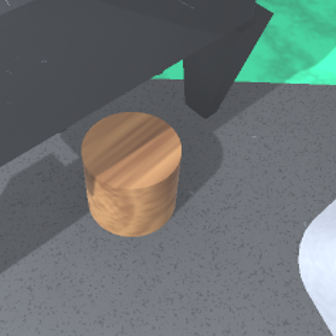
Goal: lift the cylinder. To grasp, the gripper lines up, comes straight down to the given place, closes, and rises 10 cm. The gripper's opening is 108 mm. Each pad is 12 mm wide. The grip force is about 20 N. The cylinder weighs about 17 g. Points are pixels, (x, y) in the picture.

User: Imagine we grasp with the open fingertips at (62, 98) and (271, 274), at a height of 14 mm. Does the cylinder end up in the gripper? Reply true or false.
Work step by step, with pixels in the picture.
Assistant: Way in: clear.
The fingers overlap it by 16 mm from their tips.
Width at the pads: 33 mm
Once gripped, the pads press on it head-on.
Weight: about 17 g
Center of mass: (131, 174), 6 mm horizontally from the middle of where it's gripped
The pads can hold that.
Answer: true
